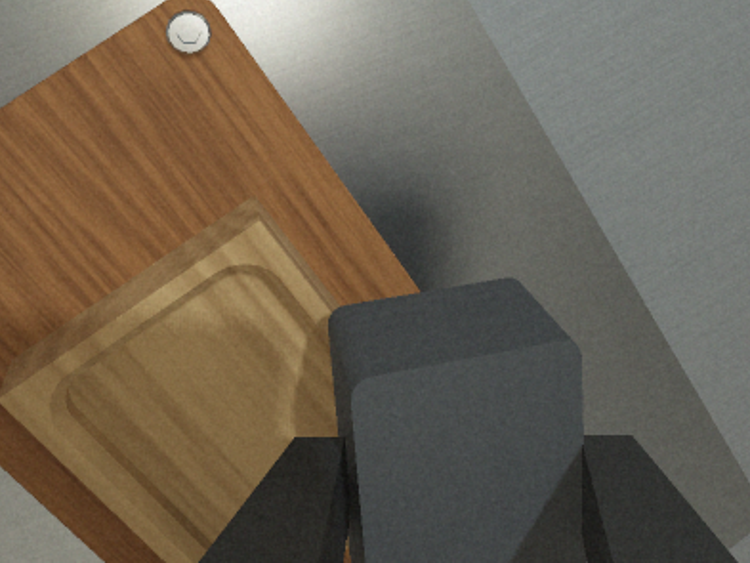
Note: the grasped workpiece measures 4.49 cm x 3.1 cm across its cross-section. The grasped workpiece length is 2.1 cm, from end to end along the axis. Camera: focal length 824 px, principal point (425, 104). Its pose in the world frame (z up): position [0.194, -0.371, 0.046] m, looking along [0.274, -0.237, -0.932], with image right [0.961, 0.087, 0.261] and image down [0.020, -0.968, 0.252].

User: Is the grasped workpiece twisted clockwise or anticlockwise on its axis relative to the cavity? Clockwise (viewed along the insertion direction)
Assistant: Clockwise
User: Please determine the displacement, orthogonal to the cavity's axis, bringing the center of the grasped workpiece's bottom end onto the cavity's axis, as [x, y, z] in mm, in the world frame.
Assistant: [-28.5, -6.8, 0.0]
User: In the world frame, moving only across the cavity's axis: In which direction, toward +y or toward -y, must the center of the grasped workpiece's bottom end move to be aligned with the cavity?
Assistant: -y
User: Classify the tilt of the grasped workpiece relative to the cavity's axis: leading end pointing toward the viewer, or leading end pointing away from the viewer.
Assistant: Away
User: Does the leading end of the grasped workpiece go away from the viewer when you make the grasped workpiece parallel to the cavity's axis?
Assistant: No
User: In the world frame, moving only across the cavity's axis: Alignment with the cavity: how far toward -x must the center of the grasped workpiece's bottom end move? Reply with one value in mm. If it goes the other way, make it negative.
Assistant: 28.5
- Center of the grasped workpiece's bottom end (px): (436, 423)
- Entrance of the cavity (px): (246, 438)
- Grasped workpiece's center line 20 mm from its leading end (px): (474, 505)
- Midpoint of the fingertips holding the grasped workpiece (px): (462, 475)
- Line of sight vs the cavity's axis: 36 degrees
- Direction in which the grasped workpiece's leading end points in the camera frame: [-0.25, -0.19, 0.95]
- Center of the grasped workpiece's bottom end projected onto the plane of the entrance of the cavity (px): (420, 387)
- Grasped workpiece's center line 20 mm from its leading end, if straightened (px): (476, 513)
